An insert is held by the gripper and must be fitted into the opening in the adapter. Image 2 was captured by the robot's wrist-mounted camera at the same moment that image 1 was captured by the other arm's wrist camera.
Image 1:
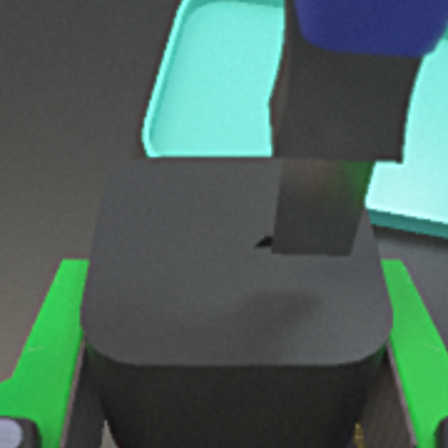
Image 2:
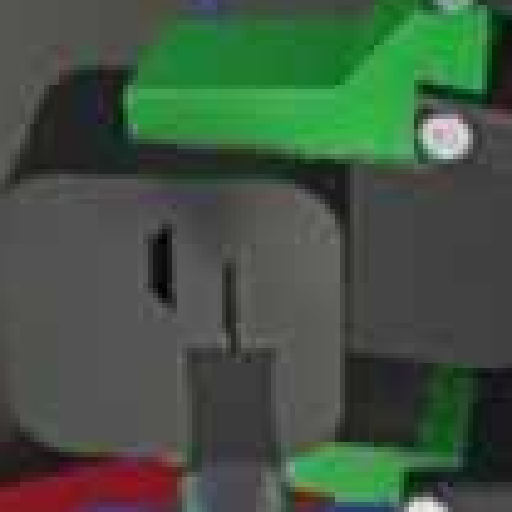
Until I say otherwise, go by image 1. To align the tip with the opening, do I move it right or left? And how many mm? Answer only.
2.2 mm left
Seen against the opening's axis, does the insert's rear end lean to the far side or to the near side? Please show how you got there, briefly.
If it were straight, the insert would be seen about 46° from end-on
It's seen about 40° from end-on
Its rear end leans 46 - 40 = 6° to the near side, so its tip points to the far side
Answer: Near side
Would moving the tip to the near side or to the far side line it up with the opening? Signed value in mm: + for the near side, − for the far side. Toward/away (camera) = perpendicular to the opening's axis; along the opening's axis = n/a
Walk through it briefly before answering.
Image 1: tip at [310, 250], opening at [292, 240]
Image 2: tip at [228, 295], opening at [161, 268]
Let g be the gap along the axis, d the offset away from image 1's camera, and s the offset to the right in image 1
s ≈ 2.2 mm
In image 1 it looks -0.8 mm out along the axis: 0.73 g + 0.68 d - 0.01 s = -0.8
In image 2 it looks 7.0 mm across the axis (right is positive): -1.0 d - 0.06 s = 7.0
Solving: g = 5.6 mm, d = -7.1 mm
Answer: -7.1
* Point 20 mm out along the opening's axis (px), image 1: [308, 96]
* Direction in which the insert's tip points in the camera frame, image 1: [-0.01, 0.59, 0.81]
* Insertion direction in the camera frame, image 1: [0.00, 0.68, 0.73]
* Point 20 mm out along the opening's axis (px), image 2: [131, 390]
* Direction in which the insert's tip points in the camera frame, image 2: [-0.01, -0.50, 0.87]
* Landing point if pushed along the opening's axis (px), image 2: [234, 264]
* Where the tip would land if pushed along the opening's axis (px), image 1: [304, 285]
